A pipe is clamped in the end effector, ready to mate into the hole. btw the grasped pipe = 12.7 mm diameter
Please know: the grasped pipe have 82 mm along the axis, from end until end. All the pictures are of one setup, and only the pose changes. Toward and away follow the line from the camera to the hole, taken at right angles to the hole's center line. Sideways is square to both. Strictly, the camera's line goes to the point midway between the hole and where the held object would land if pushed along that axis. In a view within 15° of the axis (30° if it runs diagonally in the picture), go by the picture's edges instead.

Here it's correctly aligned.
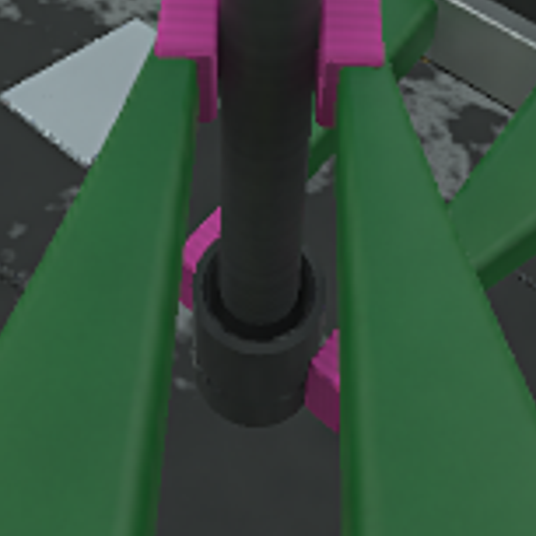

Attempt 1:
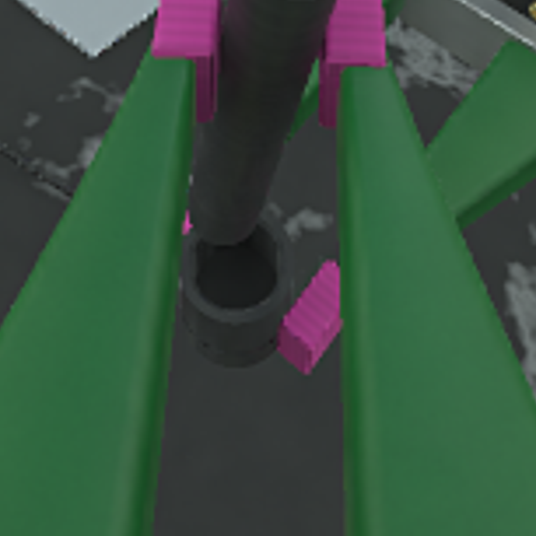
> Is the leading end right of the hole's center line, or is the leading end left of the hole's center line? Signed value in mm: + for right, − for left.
-2.3
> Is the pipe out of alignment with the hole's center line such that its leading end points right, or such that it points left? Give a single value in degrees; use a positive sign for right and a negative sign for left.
-6
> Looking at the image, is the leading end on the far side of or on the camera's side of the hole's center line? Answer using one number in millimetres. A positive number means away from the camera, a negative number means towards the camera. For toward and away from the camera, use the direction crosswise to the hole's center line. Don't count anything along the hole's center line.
0.6
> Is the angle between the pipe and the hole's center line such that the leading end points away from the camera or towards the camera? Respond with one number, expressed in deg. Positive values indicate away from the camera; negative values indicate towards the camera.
5
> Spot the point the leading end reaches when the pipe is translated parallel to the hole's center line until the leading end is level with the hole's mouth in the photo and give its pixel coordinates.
(224, 257)

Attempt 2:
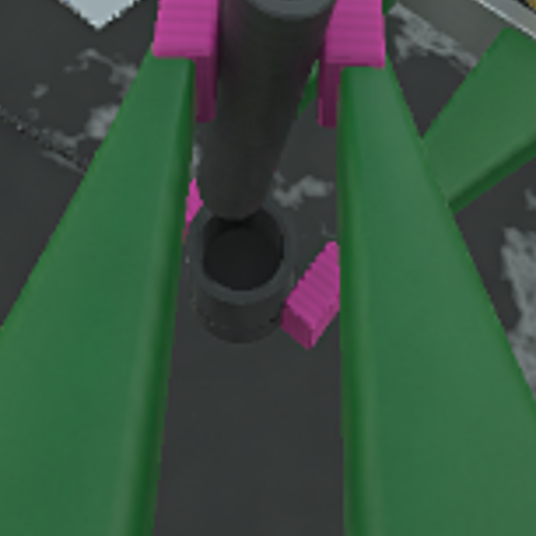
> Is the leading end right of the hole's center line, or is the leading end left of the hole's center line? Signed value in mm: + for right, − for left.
-1.6
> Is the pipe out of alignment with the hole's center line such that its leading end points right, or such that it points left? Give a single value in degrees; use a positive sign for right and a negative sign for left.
-5
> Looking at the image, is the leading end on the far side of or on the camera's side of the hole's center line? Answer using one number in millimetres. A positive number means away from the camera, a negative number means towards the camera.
0.7
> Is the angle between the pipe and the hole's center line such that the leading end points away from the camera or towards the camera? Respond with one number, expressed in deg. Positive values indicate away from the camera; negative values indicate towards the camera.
7
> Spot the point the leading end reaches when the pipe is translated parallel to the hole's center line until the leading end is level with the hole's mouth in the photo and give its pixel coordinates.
(233, 240)

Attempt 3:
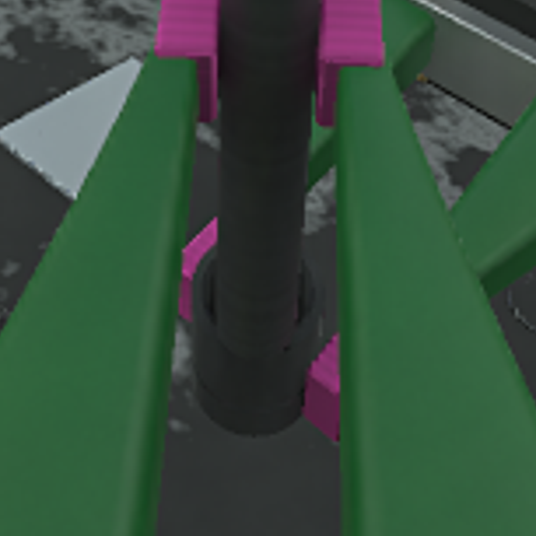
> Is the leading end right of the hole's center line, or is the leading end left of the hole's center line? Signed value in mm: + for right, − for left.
-0.1
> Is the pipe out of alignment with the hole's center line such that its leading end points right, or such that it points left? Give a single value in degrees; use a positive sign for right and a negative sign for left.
0
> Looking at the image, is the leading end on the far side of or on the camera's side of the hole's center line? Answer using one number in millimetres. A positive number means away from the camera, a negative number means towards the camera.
-5.9
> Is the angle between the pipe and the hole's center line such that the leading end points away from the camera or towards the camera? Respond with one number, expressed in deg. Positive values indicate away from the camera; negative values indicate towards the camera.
-3
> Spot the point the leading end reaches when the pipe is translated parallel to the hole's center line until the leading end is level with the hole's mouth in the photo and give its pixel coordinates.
(255, 325)

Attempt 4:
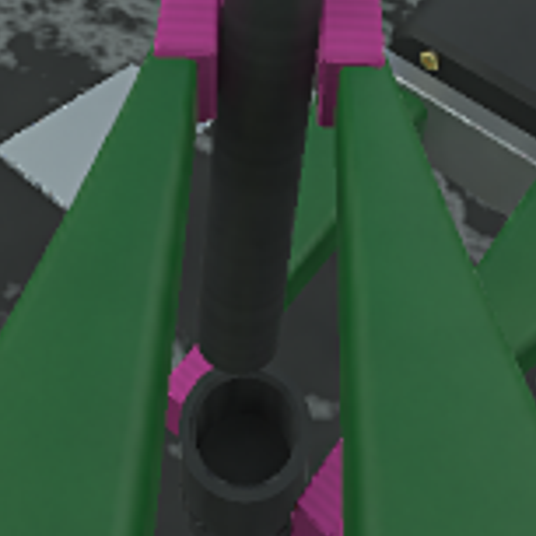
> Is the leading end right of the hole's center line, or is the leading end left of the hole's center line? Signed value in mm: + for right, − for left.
-1.6
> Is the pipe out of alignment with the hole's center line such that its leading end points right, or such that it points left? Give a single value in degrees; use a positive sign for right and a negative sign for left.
-3
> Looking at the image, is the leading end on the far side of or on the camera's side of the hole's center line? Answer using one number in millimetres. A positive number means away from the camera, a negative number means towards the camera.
3.1
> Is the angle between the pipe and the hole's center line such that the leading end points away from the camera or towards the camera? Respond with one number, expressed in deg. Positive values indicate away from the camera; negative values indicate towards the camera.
-9
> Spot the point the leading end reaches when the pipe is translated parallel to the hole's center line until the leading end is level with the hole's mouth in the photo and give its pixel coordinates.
(235, 406)

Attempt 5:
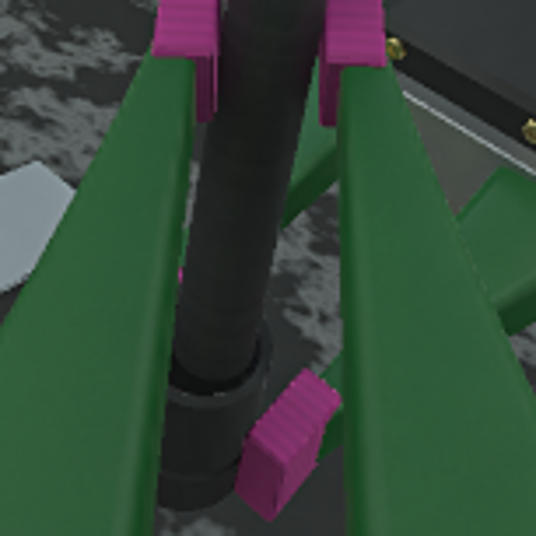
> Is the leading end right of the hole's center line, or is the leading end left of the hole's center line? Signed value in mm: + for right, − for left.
1.7
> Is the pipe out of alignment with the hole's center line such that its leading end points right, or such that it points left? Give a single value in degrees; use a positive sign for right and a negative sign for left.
0
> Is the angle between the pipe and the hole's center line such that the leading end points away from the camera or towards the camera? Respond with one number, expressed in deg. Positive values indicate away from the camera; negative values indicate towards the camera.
0
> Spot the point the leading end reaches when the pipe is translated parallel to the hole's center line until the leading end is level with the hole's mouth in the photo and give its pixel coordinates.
(213, 342)

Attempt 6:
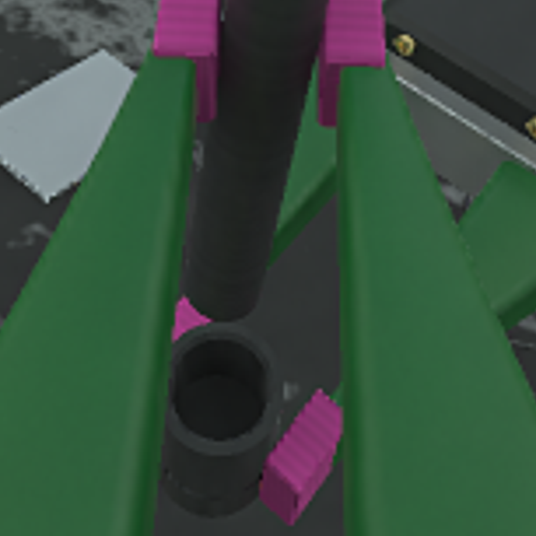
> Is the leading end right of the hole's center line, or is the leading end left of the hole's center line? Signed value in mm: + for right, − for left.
-1.1
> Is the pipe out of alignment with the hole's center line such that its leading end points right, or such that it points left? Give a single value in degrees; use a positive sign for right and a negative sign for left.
-3
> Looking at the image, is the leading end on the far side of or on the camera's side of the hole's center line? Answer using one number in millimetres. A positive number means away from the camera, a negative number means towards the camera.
5.2
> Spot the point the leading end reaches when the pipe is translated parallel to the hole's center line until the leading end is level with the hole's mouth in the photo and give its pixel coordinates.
(216, 353)

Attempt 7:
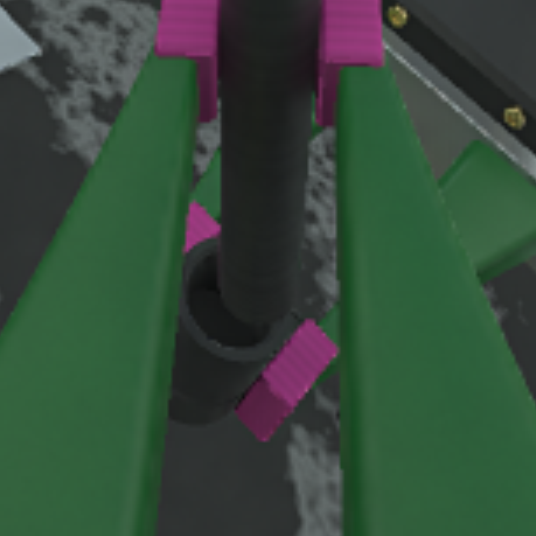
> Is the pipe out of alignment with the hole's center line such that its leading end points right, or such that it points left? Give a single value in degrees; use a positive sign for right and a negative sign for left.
16
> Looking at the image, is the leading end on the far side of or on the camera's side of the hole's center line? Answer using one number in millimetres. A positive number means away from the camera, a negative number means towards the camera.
-4.1
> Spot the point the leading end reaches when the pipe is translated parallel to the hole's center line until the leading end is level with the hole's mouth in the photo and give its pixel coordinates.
(233, 323)
